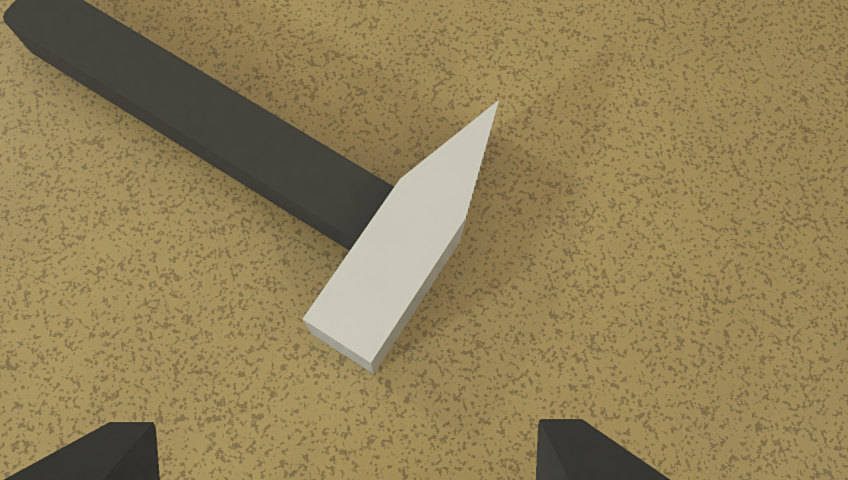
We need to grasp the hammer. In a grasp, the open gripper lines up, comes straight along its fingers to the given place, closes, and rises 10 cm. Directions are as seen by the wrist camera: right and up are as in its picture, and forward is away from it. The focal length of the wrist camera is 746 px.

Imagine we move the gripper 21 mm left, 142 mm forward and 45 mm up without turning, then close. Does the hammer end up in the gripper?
No.
